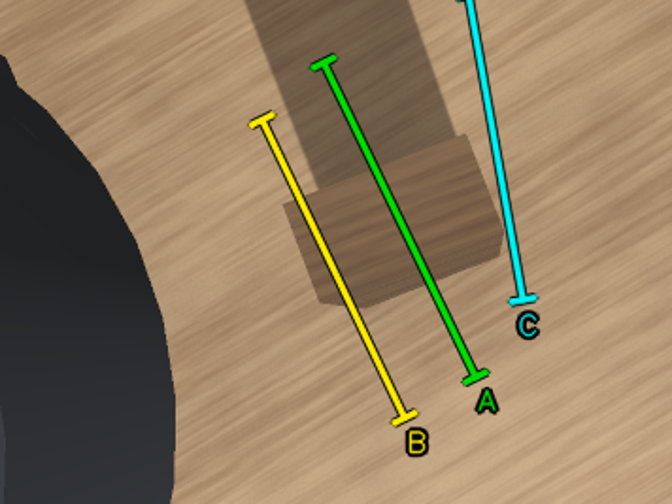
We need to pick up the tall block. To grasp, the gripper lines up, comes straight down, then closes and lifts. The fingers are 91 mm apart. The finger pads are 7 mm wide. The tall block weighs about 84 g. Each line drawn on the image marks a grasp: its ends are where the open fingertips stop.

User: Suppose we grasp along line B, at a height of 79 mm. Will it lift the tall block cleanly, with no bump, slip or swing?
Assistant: Yes.
